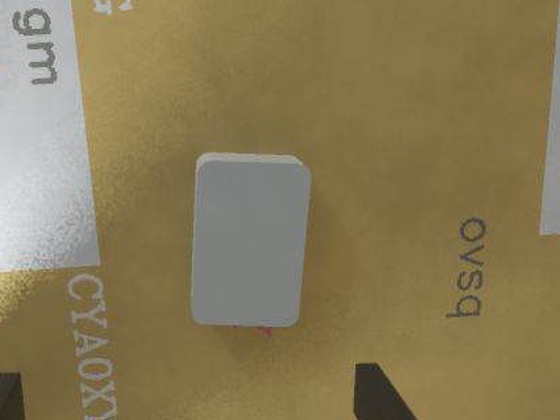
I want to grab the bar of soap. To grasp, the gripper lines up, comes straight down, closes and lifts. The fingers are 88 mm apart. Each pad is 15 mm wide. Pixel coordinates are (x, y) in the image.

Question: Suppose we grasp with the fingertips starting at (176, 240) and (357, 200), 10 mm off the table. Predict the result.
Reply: It's held firmly, and lifts cleanly.
